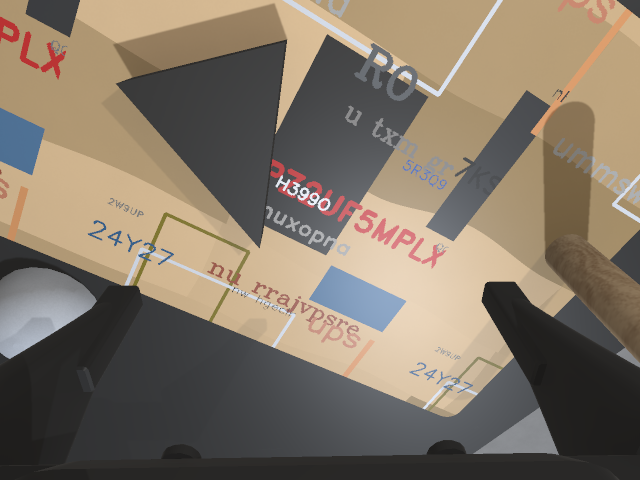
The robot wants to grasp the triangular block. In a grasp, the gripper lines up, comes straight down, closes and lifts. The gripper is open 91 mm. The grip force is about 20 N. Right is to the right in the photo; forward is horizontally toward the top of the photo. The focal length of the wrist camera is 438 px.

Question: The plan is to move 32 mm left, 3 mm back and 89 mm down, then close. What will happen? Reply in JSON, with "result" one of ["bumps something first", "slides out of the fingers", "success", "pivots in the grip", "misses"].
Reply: {"result": "misses"}

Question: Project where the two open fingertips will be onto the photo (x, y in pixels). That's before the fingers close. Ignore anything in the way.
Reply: (138, 188) and (341, 187)

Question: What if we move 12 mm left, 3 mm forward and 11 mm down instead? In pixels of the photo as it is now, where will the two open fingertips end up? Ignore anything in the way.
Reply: (110, 265) and (430, 262)

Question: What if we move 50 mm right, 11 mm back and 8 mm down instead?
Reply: (328, 308) and (632, 304)

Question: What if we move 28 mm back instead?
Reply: (159, 373) and (466, 369)

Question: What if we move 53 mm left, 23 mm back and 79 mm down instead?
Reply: (91, 239) and (295, 237)

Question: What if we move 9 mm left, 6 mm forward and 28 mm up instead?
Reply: (42, 352) and (491, 347)

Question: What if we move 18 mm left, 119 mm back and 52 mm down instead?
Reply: (185, 435) and (369, 432)
